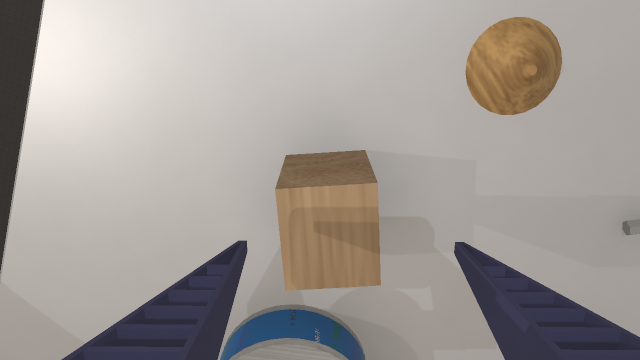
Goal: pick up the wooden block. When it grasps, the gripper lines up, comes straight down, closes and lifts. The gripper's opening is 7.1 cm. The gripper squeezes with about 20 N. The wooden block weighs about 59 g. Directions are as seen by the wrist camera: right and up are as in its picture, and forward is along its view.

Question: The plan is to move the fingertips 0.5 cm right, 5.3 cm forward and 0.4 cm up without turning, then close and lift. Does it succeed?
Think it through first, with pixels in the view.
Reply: Open fingertips: (275, 219) and (430, 220)
Their height above the table: 2.9 cm
Way in: clear.
The fingers overlap it by 2.6 cm from their tips.
Width at the pads: 3.9 cm
Once gripped, the pads press on it head-on.
Weight: about 59 g
Center of mass: (328, 213), 0.3 cm horizontally from the middle of where it's gripped
The pads can hold that.
Answer: Yes

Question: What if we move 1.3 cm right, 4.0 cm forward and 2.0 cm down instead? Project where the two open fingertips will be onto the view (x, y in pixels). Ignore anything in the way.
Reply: (293, 279) and (458, 280)

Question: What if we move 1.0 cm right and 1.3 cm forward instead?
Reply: (279, 241) and (470, 242)

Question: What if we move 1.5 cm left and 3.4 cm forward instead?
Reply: (223, 234) and (393, 235)

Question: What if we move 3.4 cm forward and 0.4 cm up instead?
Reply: (260, 225) and (430, 226)
